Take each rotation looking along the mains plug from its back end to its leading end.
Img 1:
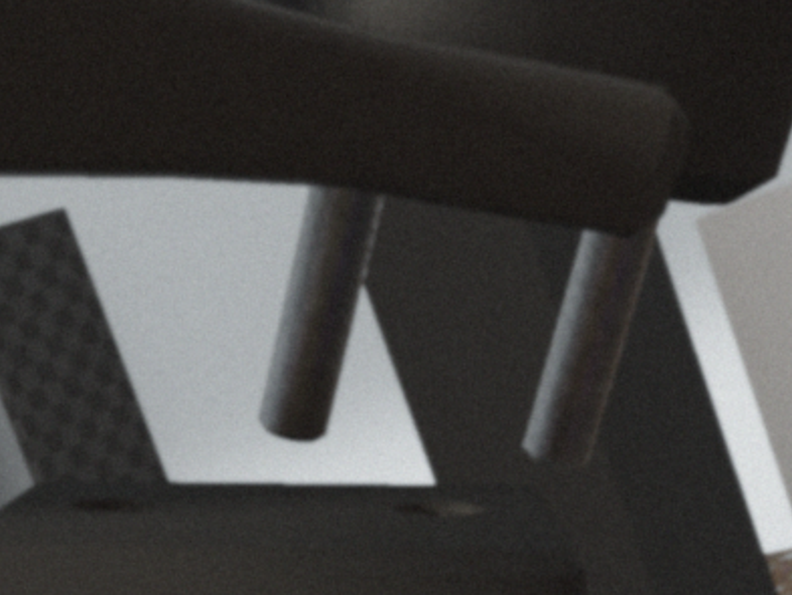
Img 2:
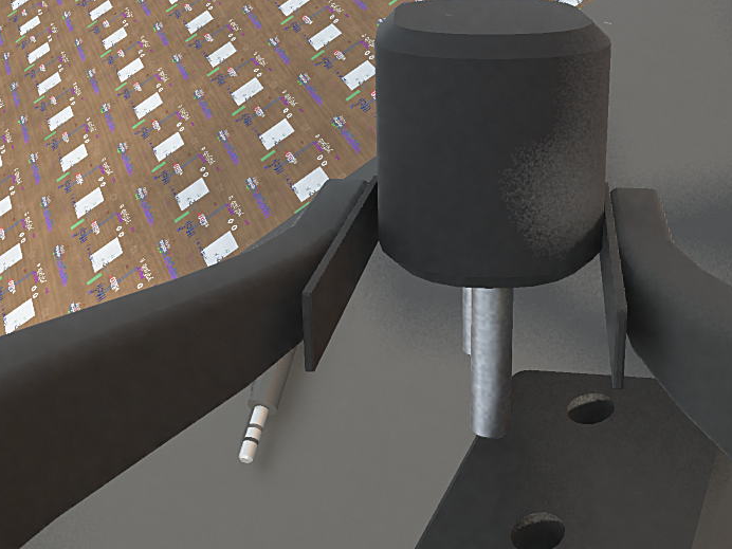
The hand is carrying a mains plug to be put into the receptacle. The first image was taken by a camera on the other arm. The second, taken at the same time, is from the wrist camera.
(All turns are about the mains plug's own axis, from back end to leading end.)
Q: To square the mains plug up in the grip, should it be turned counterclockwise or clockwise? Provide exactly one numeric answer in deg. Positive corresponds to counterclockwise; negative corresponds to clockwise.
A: -8
